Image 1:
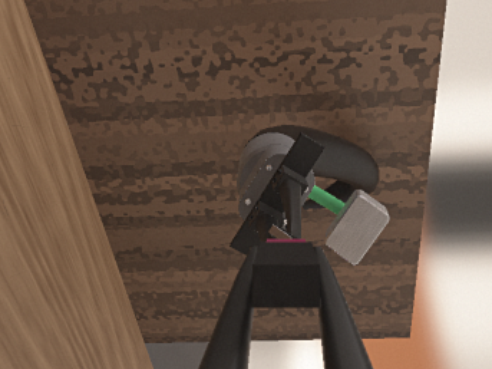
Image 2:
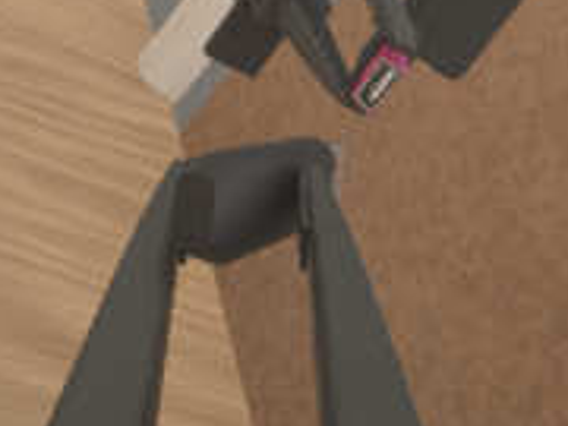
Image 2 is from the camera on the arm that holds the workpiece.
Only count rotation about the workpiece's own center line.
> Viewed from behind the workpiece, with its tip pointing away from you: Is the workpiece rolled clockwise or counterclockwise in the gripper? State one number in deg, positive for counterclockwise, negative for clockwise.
-6.8
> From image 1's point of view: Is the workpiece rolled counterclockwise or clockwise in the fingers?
Counterclockwise
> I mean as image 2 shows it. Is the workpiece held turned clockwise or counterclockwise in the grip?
Clockwise
